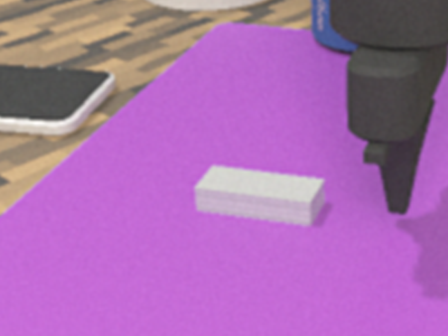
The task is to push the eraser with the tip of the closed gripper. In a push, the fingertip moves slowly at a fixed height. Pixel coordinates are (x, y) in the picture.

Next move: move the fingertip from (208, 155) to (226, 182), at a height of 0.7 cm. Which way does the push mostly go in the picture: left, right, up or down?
down

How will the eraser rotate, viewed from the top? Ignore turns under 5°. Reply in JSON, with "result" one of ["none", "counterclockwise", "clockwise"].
{"result": "counterclockwise"}
